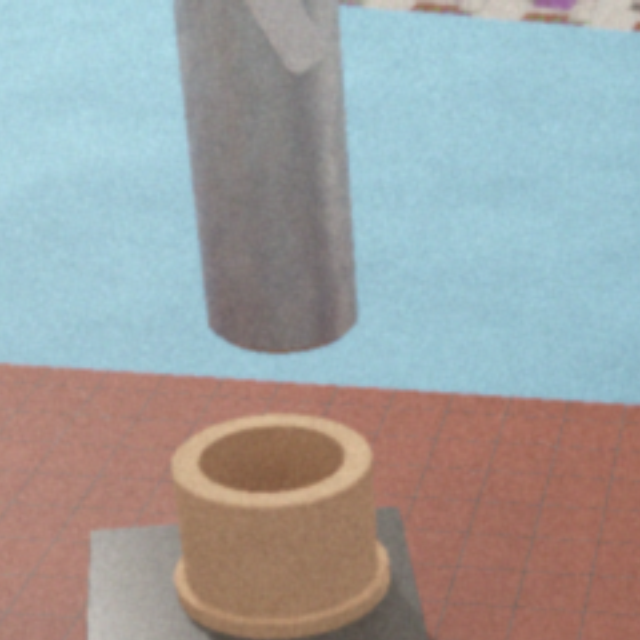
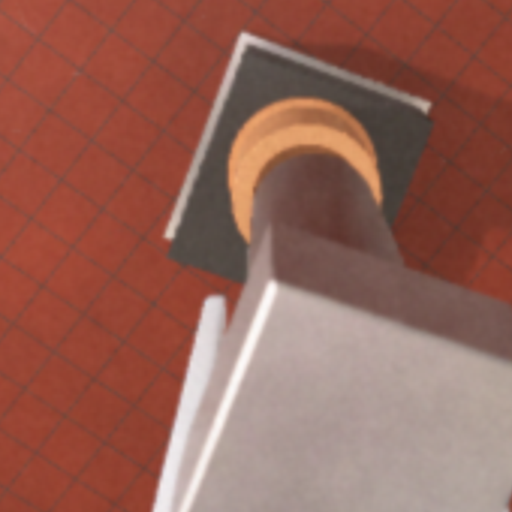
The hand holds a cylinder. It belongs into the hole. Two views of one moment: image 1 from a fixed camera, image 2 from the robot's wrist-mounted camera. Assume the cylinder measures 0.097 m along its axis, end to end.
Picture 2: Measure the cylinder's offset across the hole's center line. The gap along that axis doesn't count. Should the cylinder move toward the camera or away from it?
away
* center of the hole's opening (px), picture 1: (272, 458)
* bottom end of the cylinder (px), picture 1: (284, 327)
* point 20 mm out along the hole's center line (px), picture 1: (263, 365)
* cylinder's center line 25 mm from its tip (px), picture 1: (273, 200)
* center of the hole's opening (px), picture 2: (307, 198)
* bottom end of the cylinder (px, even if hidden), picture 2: (313, 211)
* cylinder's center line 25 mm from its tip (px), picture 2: (320, 250)
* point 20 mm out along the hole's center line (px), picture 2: (312, 222)
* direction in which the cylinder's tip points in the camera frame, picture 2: [-0.08, -0.13, 0.99]
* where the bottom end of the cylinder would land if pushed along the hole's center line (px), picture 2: (307, 179)
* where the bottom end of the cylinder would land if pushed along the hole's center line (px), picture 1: (295, 452)
